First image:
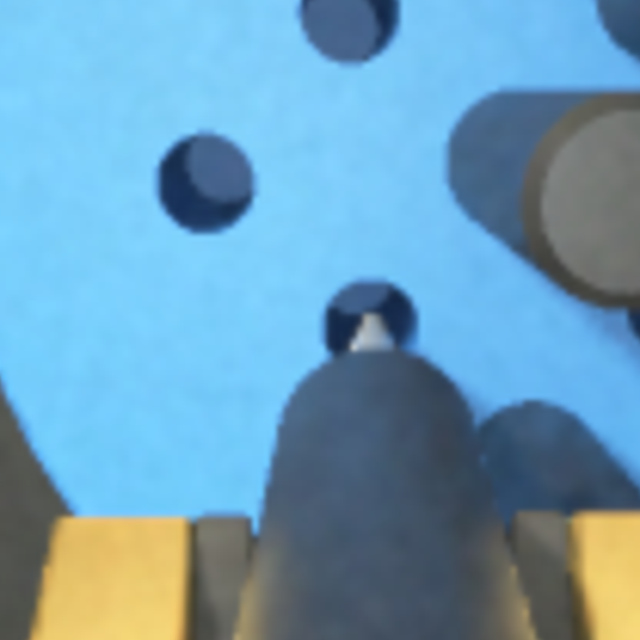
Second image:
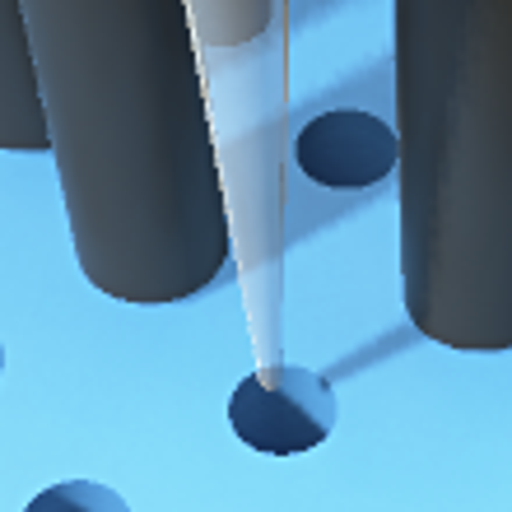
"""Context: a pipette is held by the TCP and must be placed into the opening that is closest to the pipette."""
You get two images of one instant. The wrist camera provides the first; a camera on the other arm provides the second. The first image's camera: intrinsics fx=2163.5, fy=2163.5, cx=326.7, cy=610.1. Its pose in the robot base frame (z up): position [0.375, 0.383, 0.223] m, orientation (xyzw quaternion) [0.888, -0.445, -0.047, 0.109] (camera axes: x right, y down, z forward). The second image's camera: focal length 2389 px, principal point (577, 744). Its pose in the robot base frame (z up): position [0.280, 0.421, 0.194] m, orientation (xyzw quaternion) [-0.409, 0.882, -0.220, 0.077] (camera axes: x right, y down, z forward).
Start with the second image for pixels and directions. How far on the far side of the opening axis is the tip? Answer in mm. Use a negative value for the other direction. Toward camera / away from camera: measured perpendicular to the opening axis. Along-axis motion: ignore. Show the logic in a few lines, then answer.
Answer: Tip at (270, 383), opening at (283, 409)
Gap along the axis ≈ 2.9 mm
Pushed straight in, it lands at (273, 407)
Its miss has a component of 3.3 px further from the camera
Scale that way ≈ 11.68 px/mm
Offset = 3.3 / 11.68 = 0.3 mm
Final answer: 0.3

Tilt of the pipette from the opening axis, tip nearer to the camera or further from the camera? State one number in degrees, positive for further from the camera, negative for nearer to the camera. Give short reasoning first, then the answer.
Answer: If it were straight, the pipette would be seen about 36° from end-on
It's seen about 34° from end-on
Its back end leans 36 - 34 = 2° nearer to the camera, so its tip points further from the camera
Final answer: 2

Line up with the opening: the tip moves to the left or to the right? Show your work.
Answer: Tip at (270, 383), opening at (283, 409)
Gap along the axis ≈ 2.9 mm
Pushed straight in, it lands at (273, 407)
Its miss has a component of 9.3 px to the left
Scale that way ≈ 14.18 px/mm
Offset = 9.3 / 14.18 = 0.7 mm
Final answer: right

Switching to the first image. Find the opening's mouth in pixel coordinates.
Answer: (370, 328)

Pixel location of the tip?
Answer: (372, 323)

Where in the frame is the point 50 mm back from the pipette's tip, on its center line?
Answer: (376, 446)

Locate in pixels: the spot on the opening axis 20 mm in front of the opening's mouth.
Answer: (380, 359)

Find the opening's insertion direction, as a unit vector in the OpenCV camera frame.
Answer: [-0.01, -0.24, 0.97]

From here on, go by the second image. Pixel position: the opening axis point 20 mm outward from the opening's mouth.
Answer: (263, 228)

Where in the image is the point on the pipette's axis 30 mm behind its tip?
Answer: (245, 97)

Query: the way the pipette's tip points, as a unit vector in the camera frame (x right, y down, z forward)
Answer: [-0.07, 0.42, 0.90]

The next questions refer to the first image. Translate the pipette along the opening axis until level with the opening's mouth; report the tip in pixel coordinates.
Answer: (371, 319)
